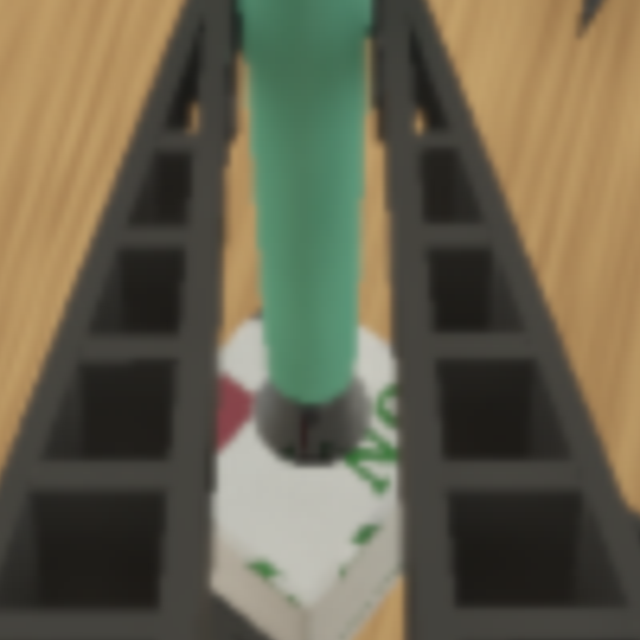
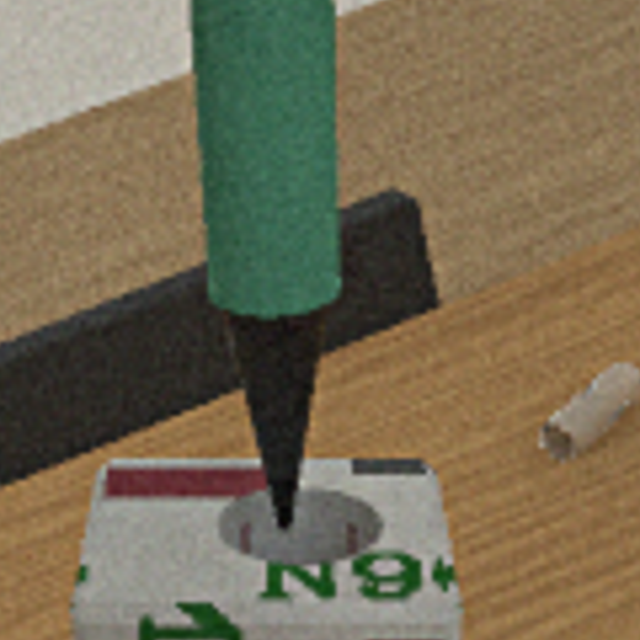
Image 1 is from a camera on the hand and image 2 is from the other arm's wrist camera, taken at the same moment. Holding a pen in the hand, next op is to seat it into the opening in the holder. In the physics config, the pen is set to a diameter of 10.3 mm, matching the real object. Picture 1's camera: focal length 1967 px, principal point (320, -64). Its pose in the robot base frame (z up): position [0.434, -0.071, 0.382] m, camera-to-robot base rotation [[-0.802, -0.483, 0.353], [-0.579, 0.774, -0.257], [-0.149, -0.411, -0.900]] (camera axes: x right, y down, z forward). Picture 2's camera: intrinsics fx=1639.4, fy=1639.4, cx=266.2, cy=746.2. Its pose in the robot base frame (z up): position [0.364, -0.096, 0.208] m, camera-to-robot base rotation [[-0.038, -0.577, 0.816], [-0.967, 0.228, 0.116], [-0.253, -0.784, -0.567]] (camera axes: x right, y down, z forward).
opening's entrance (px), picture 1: (312, 411)
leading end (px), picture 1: (311, 423)
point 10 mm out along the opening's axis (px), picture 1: (312, 377)
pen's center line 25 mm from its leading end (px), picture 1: (310, 346)
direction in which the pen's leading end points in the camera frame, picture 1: [0.00, 0.55, 0.84]
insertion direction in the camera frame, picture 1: [0.00, 0.59, 0.81]
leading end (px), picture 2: (284, 527)
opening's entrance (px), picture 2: (299, 524)
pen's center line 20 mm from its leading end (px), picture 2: (275, 305)
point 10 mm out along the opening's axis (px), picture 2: (301, 417)
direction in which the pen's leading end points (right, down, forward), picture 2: [0.05, 0.80, 0.60]
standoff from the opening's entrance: 0.2 mm
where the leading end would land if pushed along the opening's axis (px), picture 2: (284, 529)
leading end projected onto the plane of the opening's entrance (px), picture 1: (311, 423)

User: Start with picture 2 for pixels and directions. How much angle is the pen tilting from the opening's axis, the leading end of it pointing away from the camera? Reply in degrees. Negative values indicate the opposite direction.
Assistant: 1.9

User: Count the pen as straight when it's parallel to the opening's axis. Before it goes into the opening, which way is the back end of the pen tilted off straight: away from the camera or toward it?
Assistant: The back end is tilted 1.9° toward the camera.

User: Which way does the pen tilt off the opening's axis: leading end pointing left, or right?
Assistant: right

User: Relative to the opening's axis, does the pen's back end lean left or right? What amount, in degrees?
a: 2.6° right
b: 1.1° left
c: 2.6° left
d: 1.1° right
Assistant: c

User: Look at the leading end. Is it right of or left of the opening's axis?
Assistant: left

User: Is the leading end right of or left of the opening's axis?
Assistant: left

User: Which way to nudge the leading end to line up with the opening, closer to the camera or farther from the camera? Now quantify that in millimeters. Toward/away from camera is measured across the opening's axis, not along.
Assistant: 1.0 mm farther

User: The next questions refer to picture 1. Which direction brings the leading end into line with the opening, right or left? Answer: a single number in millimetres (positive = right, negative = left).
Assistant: 0.1

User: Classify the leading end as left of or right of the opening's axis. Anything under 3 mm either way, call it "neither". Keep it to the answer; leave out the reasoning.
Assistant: neither
